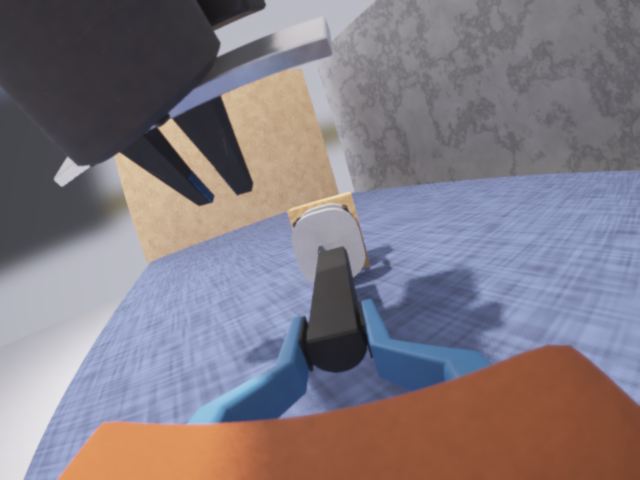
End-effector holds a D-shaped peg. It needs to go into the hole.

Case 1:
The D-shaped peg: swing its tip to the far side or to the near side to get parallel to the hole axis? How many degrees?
0°
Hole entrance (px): (333,251)
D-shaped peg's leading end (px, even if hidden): (333,257)

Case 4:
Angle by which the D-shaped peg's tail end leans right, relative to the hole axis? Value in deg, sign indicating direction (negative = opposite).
0
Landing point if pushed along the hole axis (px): (332,251)

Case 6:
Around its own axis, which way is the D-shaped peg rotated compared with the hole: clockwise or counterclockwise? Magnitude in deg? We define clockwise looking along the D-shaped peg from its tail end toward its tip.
0°
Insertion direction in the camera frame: [0.04, -0.23, 0.97]
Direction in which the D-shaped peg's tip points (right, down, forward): [0.03, -0.22, 0.97]
